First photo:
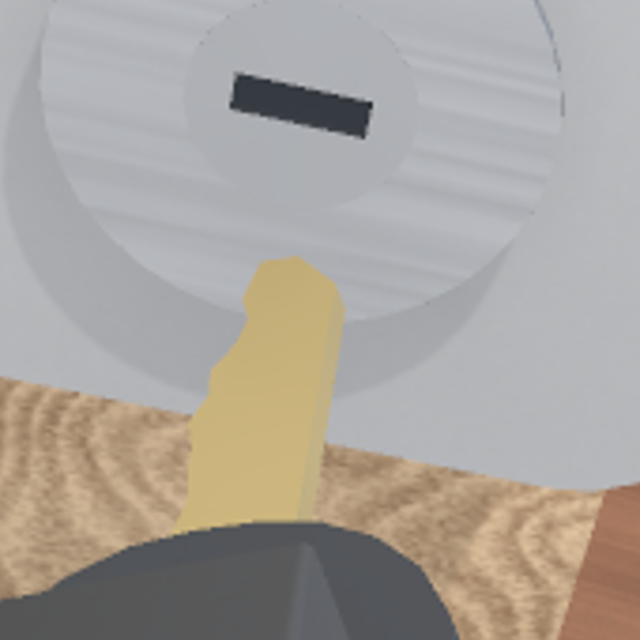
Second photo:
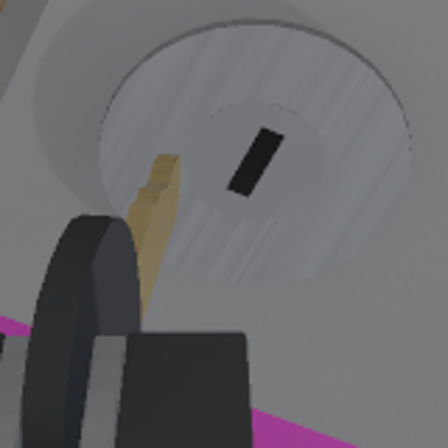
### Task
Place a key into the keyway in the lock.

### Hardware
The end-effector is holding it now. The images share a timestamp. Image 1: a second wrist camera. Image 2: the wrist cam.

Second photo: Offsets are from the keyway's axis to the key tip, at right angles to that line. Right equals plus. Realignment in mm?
8 mm

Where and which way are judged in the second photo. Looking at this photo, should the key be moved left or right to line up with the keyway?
It should be moved right.

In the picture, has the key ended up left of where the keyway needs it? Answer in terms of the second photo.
Yes

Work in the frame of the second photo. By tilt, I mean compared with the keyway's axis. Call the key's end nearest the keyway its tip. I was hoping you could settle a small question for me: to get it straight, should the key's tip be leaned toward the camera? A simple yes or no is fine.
Yes

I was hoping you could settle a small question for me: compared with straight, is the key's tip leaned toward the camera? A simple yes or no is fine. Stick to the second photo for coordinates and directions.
No

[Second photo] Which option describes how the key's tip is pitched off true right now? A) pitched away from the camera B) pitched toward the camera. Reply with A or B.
A

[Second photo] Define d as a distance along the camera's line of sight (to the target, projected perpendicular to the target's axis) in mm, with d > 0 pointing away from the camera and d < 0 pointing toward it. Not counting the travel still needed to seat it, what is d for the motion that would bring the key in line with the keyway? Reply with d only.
2

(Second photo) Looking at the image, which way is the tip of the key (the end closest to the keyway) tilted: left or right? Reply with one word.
right

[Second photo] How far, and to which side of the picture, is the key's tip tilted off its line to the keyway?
7° to the right

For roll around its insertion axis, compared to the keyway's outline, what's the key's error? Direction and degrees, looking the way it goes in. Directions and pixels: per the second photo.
Counterclockwise 27°

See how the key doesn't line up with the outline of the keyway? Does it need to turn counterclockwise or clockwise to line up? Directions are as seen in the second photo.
clockwise
